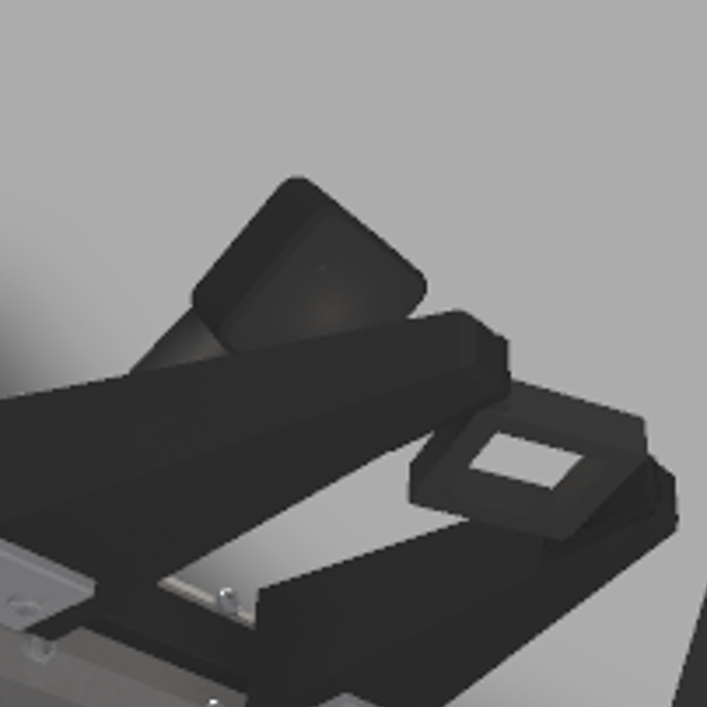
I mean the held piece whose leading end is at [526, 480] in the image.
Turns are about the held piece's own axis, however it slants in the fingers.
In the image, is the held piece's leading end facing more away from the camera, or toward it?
toward

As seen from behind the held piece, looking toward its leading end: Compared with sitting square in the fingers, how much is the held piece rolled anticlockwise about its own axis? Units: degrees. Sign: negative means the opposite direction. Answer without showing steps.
-26

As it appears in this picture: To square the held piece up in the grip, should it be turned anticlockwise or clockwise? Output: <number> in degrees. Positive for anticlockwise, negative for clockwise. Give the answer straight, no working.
-26

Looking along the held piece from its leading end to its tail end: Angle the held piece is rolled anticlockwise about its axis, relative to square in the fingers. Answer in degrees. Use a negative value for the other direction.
+26

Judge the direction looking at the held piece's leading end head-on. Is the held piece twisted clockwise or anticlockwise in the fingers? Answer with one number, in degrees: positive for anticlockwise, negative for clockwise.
+26
